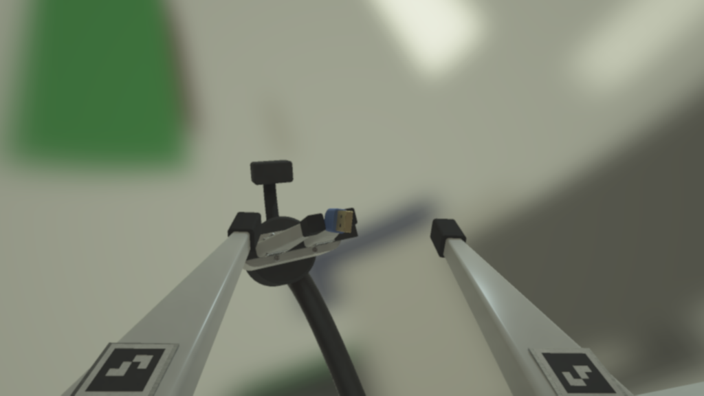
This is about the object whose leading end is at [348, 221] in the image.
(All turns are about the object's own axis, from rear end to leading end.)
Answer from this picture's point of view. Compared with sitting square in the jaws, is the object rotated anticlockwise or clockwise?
clockwise
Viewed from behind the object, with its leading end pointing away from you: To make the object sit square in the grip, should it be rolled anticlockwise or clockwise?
clockwise
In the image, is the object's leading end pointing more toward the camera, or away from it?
toward
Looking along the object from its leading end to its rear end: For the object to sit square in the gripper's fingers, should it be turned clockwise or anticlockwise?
anticlockwise
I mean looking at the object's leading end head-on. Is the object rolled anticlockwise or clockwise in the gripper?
clockwise
